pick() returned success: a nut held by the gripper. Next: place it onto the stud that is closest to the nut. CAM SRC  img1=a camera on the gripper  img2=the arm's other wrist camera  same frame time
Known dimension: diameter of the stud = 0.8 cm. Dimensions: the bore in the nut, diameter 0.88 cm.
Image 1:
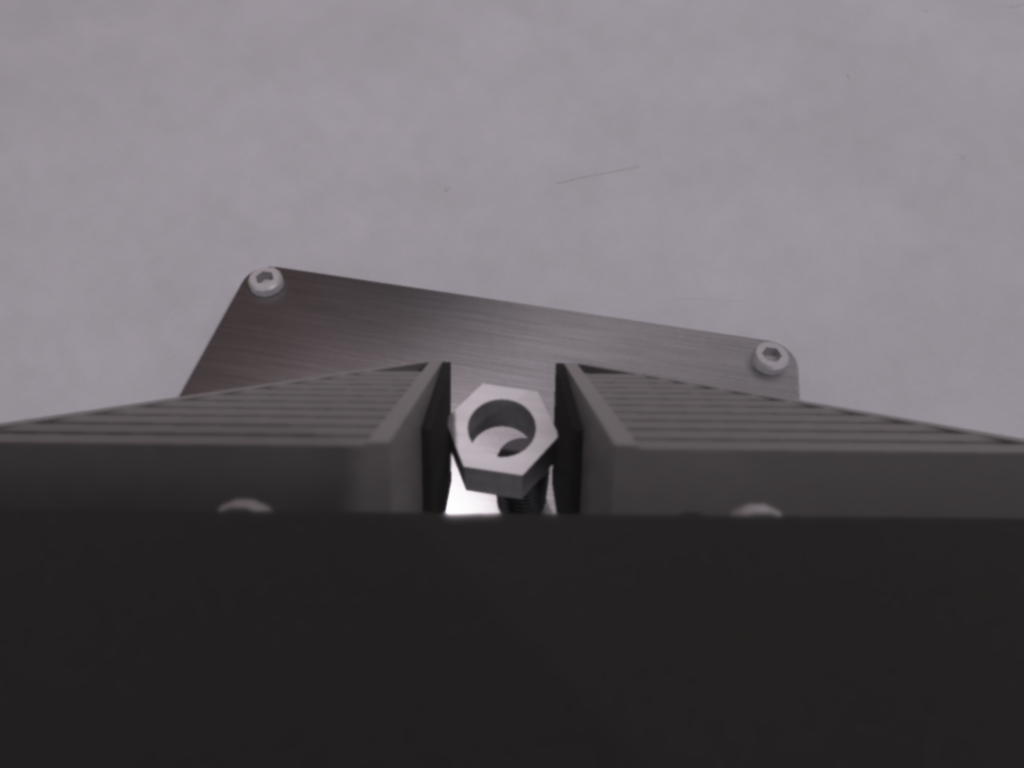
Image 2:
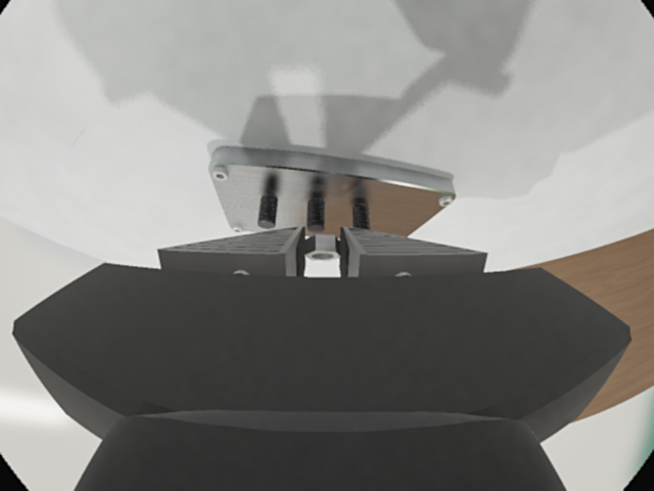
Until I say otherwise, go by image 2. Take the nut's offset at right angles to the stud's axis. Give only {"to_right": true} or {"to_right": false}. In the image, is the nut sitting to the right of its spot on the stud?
{"to_right": true}
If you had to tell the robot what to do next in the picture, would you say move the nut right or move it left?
I'd say move it left.
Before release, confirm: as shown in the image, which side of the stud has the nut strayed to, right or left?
Right
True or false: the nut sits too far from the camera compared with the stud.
False
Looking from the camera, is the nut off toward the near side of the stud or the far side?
Near side
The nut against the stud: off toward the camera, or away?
toward the camera
